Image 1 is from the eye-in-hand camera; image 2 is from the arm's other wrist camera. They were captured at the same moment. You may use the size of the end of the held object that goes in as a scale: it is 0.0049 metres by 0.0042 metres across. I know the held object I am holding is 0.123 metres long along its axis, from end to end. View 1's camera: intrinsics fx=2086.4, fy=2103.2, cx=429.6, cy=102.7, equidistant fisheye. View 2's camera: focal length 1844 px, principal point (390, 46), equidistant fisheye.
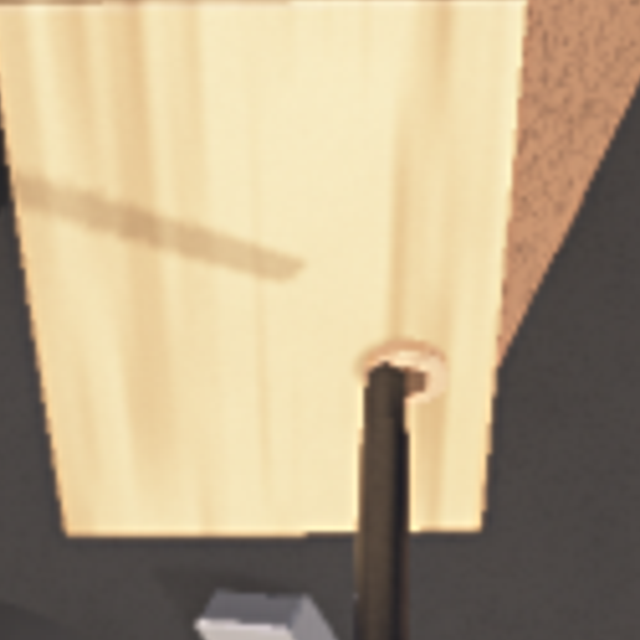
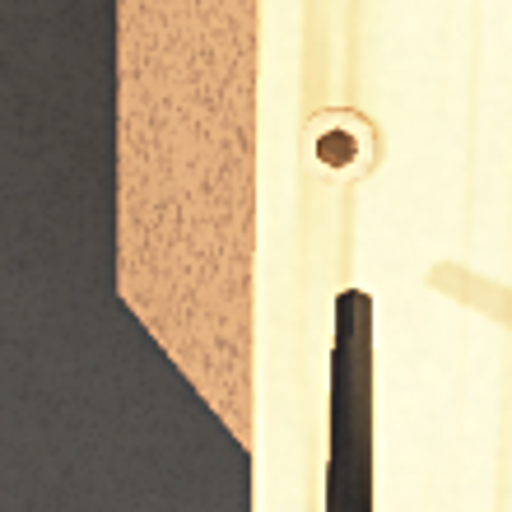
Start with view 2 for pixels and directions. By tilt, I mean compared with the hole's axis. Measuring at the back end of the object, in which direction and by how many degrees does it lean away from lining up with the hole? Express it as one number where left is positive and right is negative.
-6.2°
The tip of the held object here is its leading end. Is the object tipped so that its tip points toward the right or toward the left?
Its tip points toward the left.
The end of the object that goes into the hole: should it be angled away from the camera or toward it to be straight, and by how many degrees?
Away from the camera, 14.7°
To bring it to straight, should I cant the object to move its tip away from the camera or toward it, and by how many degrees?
Tip away from the camera, 14.7°
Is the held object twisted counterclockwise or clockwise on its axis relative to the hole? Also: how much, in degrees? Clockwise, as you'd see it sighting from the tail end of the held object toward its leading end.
Hard to tell from this view: somewhere between 12.0 degrees clockwise and 16.0 degrees counterclockwise. I'd look again from closer, or from another side.
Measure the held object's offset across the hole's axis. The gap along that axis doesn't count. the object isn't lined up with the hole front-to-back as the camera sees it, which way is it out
back, away from the camera
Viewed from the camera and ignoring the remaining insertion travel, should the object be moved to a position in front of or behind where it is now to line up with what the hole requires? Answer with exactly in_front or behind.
in_front
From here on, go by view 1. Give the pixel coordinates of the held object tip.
(386, 379)
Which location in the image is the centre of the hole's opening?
(407, 382)
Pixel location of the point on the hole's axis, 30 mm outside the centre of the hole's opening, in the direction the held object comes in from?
(422, 611)
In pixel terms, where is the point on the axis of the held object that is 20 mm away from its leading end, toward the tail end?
(384, 502)
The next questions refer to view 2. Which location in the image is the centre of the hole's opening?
(337, 148)
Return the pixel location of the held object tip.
(353, 302)
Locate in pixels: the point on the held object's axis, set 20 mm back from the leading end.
(351, 411)
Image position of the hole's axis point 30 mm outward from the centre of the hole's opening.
(316, 220)
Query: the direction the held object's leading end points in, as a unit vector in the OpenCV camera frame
[-0.01, -0.45, 0.89]
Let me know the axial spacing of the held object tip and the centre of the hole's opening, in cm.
1.22
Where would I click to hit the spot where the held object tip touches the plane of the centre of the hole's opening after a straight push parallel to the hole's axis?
(360, 269)
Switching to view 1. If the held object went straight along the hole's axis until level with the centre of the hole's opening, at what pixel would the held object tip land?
(381, 289)
